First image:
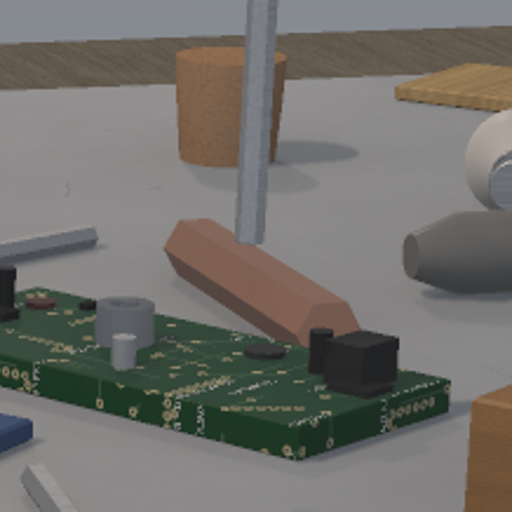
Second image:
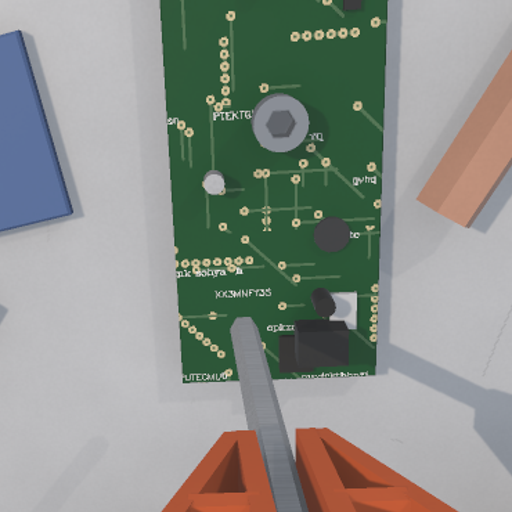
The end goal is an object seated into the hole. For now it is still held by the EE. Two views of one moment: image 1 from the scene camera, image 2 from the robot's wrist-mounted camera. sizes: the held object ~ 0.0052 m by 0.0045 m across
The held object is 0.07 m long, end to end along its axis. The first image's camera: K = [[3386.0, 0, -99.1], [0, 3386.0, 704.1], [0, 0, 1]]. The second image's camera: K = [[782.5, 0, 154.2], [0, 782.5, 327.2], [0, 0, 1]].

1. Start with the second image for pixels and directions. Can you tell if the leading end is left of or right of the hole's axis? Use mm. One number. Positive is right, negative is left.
-6.9
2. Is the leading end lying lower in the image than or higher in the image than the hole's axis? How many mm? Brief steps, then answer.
Leading end at (243, 327), hole at (281, 124)
Gap along the axis ≈ 18.5 mm
Pushed straight in, it lands at (239, 297)
Its miss has a component of 173.3 px down in the image
Scale that way ≈ 4.85 px/mm
Offset = 173.3 / 4.85 = 35.7 mm
So: 35.7 mm lower
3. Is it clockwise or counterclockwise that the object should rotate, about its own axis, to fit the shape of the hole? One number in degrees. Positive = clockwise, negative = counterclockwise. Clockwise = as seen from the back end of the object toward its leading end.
-1
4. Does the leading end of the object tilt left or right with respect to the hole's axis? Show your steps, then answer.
Leading end at (243, 327)
50 mm back along its center line: (273, 459)
If it were straight, that would be at (263, 461)
The difference has a component of 10.2 px right
At about 7.75 px/mm, that's 10.2 / 7.75 = 1.3 mm
Its back end leans asin(1.3 / 50) = 1° that way, so its leading end points left
So: left
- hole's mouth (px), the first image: (125, 303)
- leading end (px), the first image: (249, 242)
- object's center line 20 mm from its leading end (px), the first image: (255, 127)
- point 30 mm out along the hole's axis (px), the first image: (130, 141)
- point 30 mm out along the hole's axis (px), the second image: (299, 144)
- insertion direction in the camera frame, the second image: [0.05, -0.35, 0.94]
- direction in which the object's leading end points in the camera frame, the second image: [0.03, -0.34, 0.94]
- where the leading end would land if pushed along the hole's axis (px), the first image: (244, 346)
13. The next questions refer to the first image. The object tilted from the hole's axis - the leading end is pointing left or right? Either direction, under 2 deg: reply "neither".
neither
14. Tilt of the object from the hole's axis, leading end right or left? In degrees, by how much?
1 deg left
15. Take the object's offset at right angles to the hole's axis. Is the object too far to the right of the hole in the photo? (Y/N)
Y
